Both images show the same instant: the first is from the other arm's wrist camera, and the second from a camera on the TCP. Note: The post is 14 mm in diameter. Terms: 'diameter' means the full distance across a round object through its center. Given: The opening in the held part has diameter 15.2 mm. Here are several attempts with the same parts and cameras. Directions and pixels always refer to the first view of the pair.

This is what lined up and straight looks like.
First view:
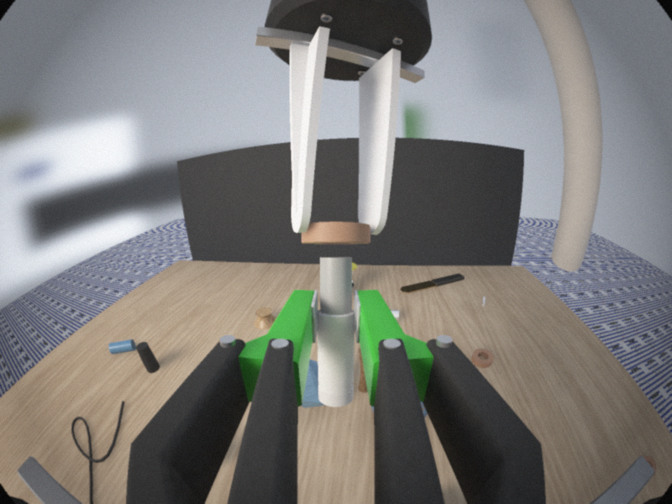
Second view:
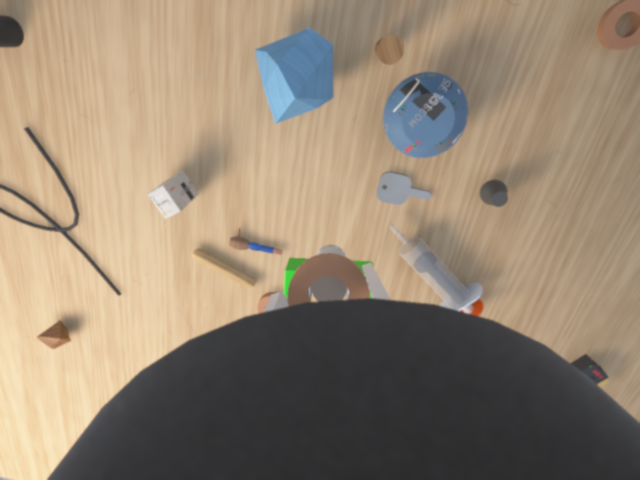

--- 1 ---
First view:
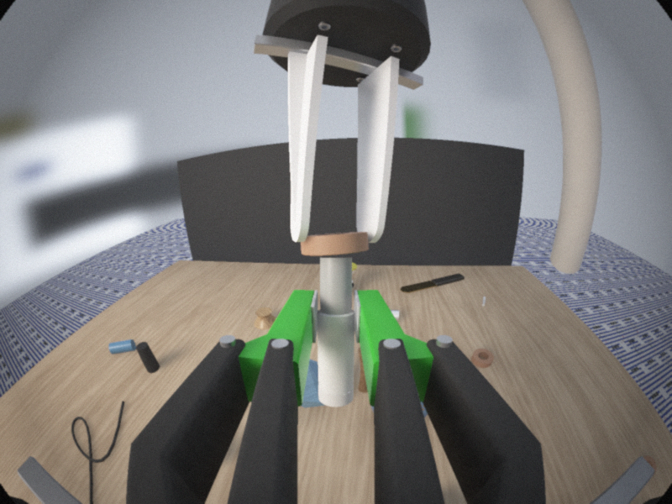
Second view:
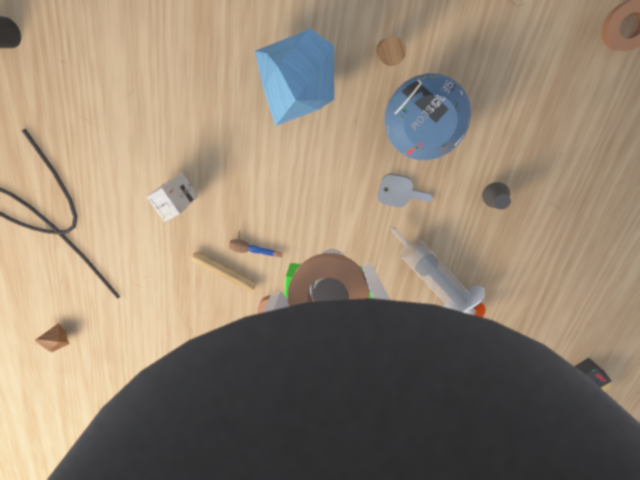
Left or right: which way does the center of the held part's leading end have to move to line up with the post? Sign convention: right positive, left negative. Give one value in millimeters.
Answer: 0.4

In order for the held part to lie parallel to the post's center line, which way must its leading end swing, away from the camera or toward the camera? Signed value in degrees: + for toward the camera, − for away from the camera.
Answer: 5

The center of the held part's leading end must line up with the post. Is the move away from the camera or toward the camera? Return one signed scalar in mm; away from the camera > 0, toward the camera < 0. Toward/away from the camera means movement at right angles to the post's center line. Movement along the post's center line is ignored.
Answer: -2.3
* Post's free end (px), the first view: [336, 257]
